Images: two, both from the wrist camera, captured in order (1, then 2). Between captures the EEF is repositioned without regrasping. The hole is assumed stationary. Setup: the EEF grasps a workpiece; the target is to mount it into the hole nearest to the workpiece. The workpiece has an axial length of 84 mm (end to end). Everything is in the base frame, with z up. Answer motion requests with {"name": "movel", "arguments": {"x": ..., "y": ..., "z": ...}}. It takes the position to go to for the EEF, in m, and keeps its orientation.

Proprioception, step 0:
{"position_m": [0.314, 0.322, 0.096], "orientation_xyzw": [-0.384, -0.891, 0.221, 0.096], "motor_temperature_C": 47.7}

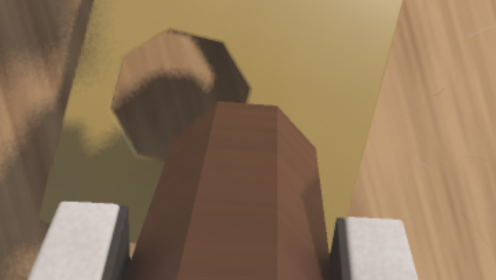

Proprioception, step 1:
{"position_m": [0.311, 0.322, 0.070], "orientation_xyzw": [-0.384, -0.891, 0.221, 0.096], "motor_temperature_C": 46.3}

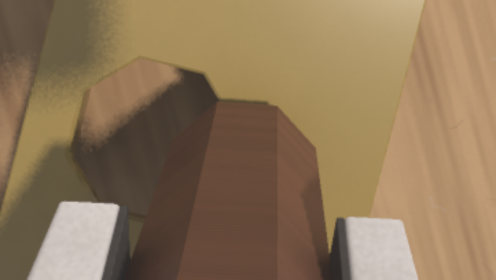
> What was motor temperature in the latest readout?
46.3 C
